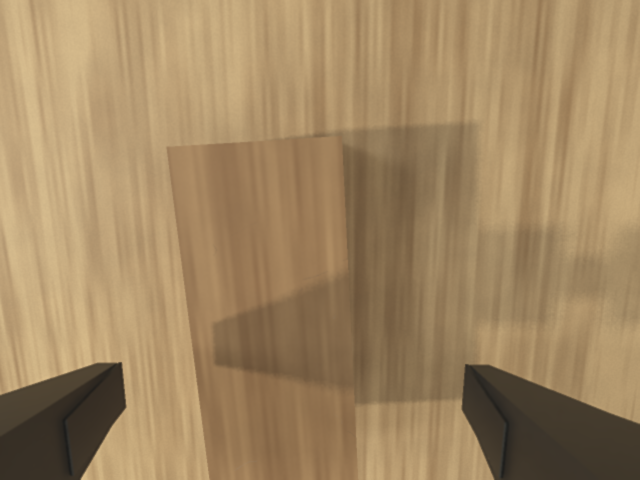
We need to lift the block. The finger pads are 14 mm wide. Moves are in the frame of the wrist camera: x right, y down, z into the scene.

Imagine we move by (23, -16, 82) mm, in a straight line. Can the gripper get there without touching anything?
No
